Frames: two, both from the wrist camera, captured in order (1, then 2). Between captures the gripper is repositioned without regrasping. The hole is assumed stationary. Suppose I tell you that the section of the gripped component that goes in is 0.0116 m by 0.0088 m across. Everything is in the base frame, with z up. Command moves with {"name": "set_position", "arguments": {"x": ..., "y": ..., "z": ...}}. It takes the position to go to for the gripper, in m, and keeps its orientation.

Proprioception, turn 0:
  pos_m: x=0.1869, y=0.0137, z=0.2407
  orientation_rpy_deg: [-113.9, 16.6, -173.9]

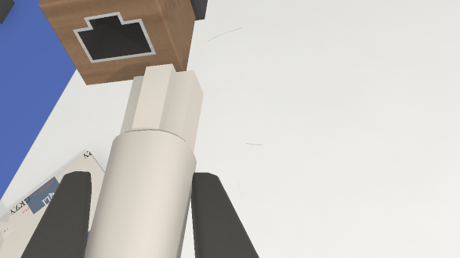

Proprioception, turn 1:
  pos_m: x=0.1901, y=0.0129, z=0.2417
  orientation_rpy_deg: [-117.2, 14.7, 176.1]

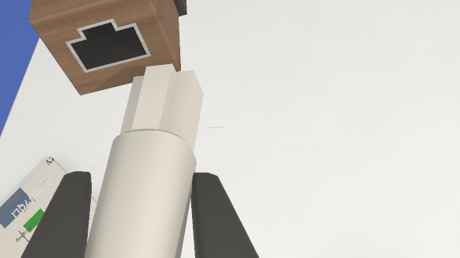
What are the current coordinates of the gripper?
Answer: x=0.1901, y=0.0129, z=0.2417
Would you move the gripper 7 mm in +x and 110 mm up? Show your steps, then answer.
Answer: Now at x=0.1901, y=0.0129, z=0.2417
Move by x=0.0070, y=0.0000, z=0.1100
x: 0.1901 + 0.0070 = 0.1971
y: 0.0129 + 0.0000 = 0.0129
z: 0.2417 + 0.1100 = 0.3517
Answer: {"name": "set_position", "arguments": {"x": 0.1971, "y": 0.0129, "z": 0.3517}}
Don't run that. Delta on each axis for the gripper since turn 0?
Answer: x=0.0032, y=-0.0008, z=0.0010
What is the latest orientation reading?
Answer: [-117.2, 14.7, 176.1]
